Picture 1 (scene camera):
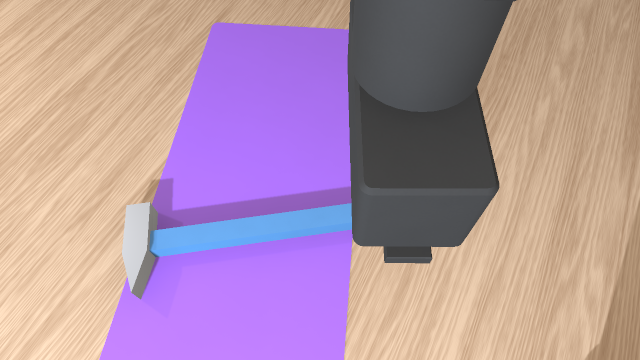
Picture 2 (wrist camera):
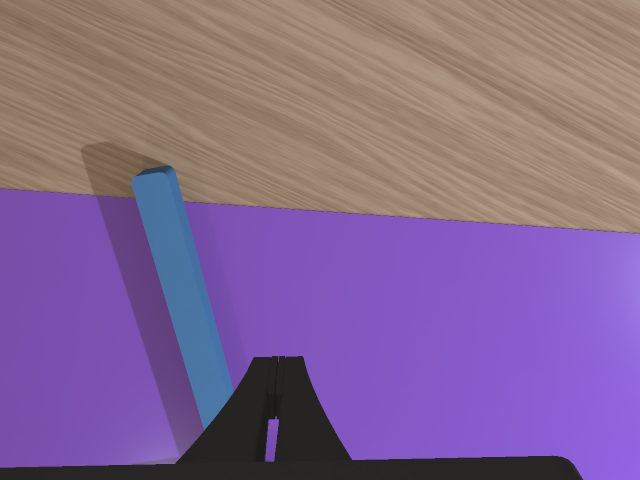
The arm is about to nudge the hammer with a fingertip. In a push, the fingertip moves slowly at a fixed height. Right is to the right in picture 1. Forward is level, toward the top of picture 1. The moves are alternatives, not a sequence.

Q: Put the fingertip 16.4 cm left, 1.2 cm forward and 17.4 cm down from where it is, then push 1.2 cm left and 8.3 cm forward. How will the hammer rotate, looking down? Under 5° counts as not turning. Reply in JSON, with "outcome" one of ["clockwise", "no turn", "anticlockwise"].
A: {"outcome": "anticlockwise"}

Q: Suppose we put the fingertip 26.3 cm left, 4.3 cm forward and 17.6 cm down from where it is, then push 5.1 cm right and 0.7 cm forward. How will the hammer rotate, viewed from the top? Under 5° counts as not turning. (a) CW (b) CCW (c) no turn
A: c

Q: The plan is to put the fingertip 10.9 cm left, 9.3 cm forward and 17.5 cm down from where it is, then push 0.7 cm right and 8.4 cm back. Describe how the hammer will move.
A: It slides, and turns clockwise by about 35° (seen from above).

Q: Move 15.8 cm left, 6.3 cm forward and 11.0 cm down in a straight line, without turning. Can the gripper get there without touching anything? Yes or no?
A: Yes

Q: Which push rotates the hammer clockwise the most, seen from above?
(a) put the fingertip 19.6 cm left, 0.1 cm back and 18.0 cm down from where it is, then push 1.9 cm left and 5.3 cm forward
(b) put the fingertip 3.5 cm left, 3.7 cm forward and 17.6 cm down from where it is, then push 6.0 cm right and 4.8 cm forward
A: (a)
